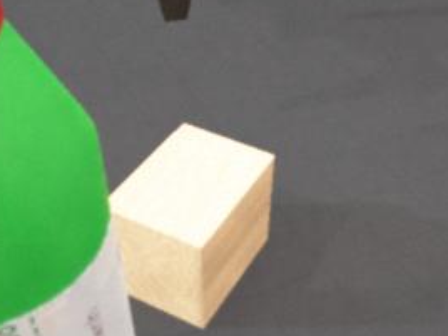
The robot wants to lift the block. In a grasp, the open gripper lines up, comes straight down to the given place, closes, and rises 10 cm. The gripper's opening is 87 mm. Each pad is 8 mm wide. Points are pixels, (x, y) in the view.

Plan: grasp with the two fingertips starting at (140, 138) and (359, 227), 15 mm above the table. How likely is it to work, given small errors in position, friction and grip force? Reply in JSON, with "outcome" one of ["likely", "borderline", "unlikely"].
{"outcome": "borderline"}
